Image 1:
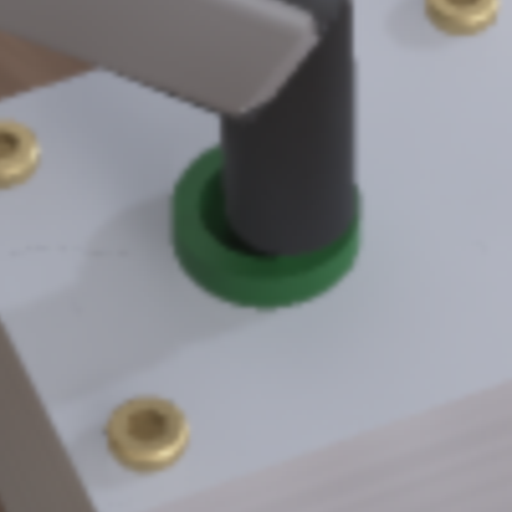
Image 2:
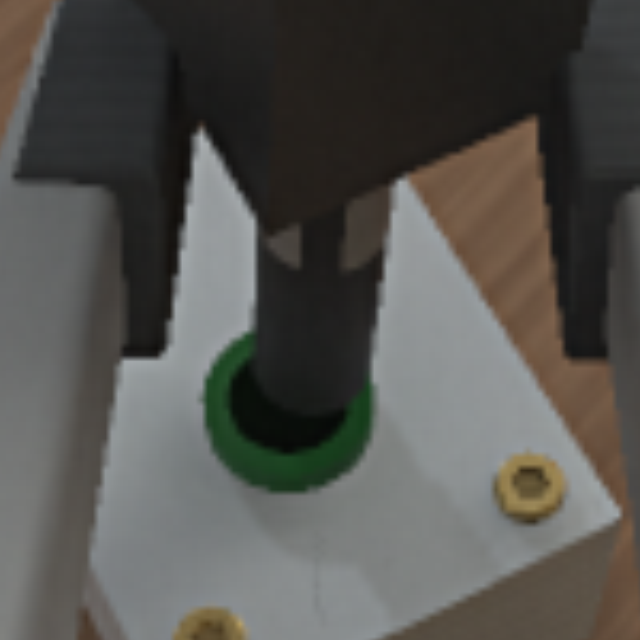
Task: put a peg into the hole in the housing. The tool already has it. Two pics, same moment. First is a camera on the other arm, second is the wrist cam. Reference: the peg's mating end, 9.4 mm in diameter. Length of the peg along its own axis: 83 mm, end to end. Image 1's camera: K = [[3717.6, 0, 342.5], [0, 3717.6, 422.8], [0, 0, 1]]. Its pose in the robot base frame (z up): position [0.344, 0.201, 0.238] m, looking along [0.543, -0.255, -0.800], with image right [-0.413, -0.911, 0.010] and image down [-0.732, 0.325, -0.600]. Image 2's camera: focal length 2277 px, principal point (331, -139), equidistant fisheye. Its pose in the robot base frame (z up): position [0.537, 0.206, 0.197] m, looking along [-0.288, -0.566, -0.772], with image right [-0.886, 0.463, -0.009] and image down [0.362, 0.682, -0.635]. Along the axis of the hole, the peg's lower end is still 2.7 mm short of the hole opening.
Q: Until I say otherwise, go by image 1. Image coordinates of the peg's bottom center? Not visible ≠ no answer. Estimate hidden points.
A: (290, 202)

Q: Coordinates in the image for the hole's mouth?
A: (266, 205)

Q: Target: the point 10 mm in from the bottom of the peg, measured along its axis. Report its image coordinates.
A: (287, 114)

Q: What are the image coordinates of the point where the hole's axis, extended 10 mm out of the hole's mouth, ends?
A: (265, 113)

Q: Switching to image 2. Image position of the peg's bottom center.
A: (312, 361)

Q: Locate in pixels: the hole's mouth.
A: (288, 398)

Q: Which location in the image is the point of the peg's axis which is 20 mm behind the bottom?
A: (321, 241)

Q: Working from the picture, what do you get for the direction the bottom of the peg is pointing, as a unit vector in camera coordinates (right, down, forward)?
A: [-0.04, 0.62, 0.78]

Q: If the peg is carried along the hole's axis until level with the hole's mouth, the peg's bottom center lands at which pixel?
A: (312, 377)

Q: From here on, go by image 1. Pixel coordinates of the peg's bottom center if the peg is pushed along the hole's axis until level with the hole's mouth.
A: (290, 226)

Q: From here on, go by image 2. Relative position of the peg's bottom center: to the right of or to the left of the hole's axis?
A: right

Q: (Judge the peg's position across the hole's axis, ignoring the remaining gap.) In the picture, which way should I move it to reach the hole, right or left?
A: left

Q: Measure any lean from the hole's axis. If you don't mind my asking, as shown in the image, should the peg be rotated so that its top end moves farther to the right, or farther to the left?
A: Its top end should move 2.9° farther to the left.

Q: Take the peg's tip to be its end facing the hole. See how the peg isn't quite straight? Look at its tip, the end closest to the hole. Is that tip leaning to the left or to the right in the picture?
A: Left

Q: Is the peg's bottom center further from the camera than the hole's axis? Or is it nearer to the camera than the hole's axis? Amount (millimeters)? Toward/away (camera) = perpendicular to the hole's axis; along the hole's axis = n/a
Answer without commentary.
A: 1.8 mm further

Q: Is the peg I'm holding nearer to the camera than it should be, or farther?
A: It's farther than it should be.

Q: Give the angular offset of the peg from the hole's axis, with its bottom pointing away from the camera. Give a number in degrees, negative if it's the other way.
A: 1.2
